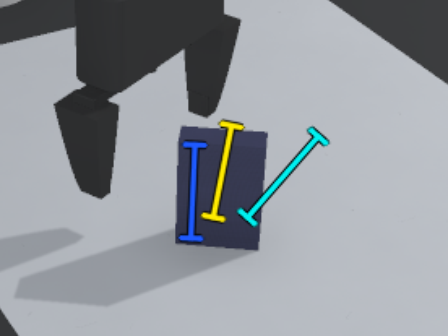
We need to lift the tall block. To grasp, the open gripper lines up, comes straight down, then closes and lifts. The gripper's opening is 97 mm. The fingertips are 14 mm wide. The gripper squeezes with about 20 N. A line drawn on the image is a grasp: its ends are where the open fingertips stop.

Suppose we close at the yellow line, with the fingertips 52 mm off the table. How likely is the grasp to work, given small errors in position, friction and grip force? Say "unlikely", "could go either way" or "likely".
likely
